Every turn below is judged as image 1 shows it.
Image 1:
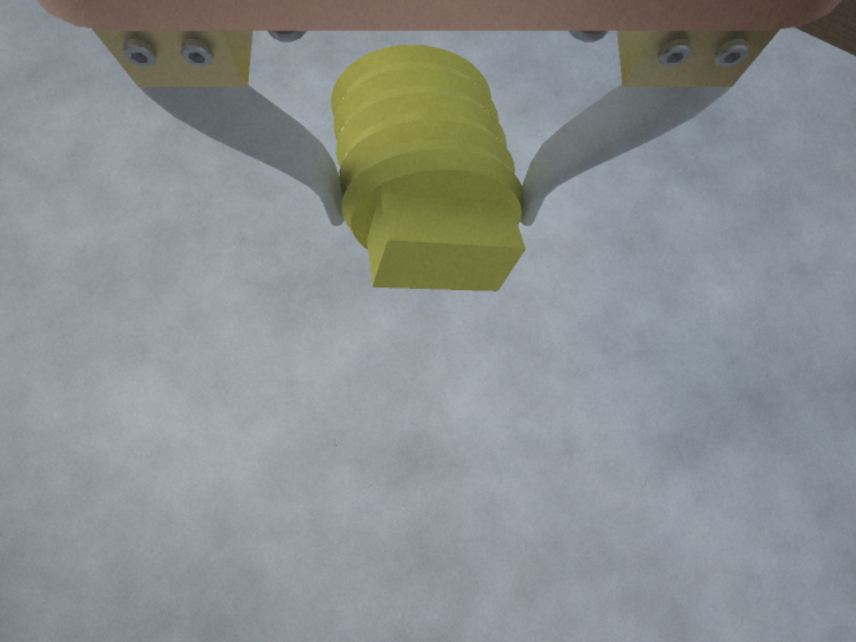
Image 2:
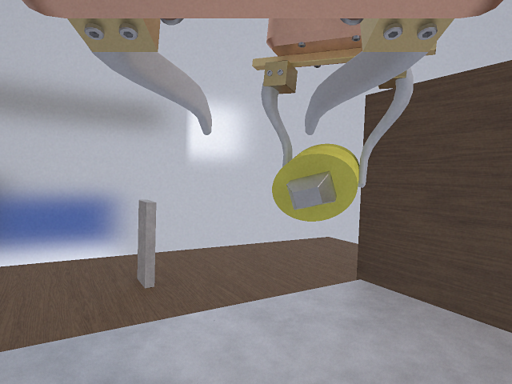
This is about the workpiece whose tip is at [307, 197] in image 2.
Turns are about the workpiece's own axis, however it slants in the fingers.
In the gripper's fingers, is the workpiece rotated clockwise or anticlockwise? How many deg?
16° clockwise
